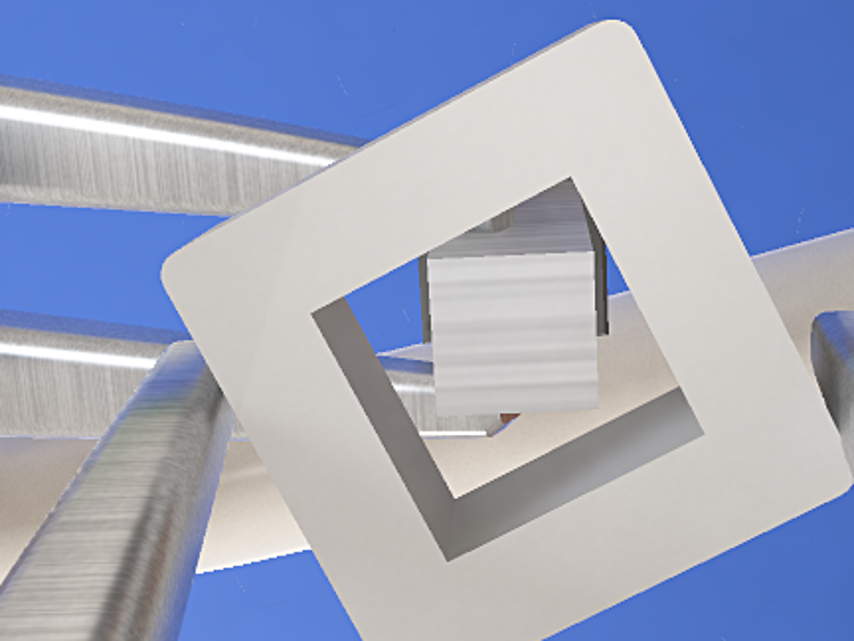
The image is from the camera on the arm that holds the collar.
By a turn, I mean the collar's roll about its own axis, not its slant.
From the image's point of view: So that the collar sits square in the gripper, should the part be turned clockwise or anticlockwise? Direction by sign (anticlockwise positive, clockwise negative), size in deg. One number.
-25
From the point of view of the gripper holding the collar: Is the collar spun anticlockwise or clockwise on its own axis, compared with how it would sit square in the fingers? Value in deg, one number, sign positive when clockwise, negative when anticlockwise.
-25
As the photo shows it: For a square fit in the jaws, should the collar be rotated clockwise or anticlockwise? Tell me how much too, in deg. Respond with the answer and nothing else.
clockwise, 25 degrees
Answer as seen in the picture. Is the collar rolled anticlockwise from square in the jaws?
yes
